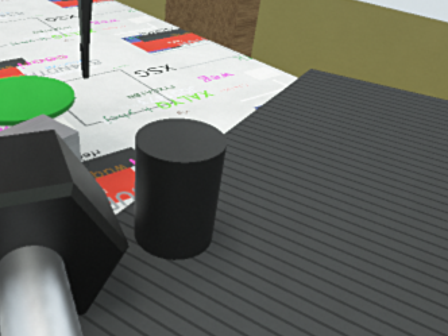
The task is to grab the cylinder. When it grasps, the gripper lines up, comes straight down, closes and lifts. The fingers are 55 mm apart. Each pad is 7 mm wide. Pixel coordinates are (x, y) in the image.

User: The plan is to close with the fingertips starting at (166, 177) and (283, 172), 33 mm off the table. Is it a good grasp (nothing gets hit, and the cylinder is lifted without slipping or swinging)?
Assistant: No.
